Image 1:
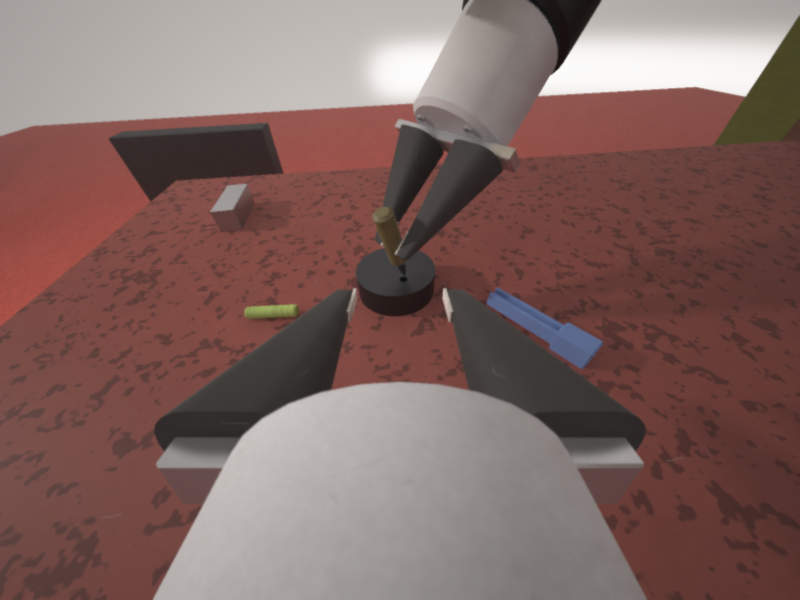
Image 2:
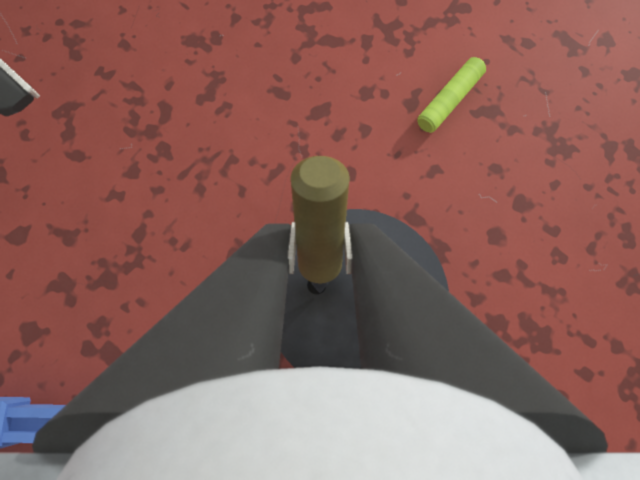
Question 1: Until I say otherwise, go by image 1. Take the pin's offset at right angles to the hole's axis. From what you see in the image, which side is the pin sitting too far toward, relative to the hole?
The right
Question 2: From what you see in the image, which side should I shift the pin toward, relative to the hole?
The left
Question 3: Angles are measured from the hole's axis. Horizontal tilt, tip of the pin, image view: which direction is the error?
Right
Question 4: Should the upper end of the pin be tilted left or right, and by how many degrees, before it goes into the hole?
Right, 12 degrees
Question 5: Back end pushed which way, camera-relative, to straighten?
Away from the camera.
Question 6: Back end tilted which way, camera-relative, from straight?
Toward the camera.
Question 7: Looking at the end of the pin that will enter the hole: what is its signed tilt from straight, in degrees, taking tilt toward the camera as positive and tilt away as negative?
-12°
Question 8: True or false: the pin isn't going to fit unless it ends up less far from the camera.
True
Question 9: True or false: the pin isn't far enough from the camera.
False
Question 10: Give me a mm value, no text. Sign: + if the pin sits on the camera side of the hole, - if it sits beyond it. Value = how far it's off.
-2
